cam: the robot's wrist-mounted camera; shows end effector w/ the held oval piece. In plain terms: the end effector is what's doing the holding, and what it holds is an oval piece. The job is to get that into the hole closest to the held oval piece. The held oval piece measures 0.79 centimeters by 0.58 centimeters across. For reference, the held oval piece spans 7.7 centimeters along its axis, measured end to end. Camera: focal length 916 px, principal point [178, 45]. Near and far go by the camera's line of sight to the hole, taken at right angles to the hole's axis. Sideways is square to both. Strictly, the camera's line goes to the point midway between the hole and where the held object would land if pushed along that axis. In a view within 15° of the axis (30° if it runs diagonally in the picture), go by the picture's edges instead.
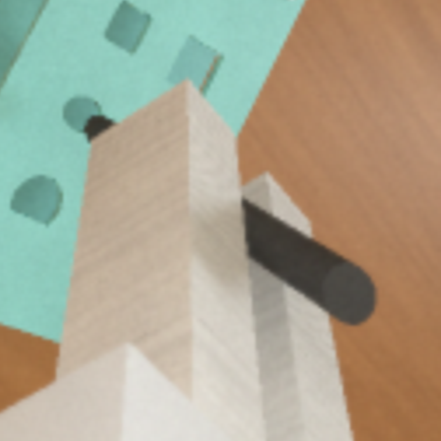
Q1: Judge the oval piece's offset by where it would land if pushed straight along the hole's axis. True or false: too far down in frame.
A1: True
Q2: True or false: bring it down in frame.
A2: False
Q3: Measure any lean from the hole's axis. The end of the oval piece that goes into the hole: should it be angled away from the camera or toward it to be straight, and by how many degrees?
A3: Toward the camera, 9°
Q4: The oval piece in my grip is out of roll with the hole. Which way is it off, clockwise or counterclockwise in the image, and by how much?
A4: Clockwise, by 18°.
